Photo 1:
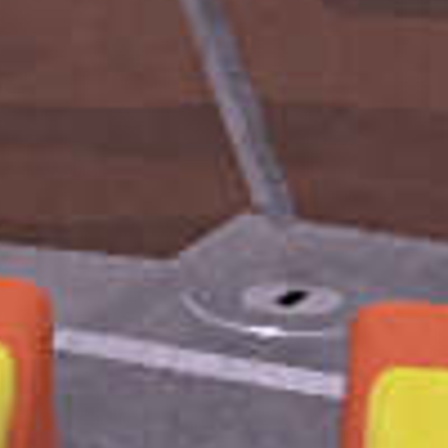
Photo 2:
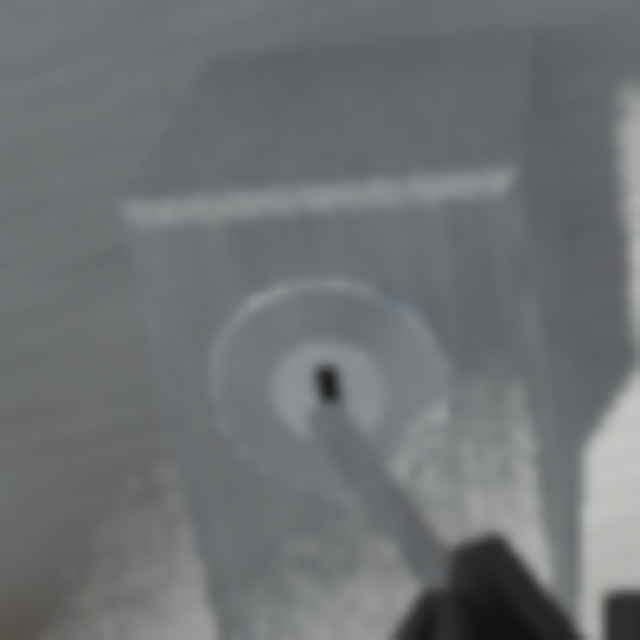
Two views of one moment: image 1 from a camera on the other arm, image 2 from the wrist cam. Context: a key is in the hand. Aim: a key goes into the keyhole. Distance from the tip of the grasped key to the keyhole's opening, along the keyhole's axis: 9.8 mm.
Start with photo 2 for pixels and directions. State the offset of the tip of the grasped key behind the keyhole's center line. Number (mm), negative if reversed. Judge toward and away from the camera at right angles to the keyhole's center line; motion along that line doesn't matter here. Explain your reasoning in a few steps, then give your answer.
Photo 2: tip at (317, 414), keyhole at (329, 393)
Photo 1: tip at (284, 224), keyhole at (291, 298)
Let g be the gap along the axis, d the offset away from photo 2's camera, and s the offset to the right in photo 2
s ≈ -0.6 mm
In photo 2 it looks 2.5 mm out along the axis: 0.48 g + 0.88 d = 2.5
In photo 1 it looks 8.7 mm out along the axis: 0.95 g + 0.22 d + 0.21 s = 8.7
Solving: g = 9.9 mm, d = -2.5 mm
Answer: -2.5
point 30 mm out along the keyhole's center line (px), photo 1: (304, 51)
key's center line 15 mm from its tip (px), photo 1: (241, 104)
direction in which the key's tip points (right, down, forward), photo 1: [0.34, 0.94, -0.04]
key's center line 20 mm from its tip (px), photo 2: (401, 529)
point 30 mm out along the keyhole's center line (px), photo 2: (286, 541)
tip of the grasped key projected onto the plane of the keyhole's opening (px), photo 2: (330, 371)
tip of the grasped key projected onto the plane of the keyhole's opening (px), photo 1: (279, 303)
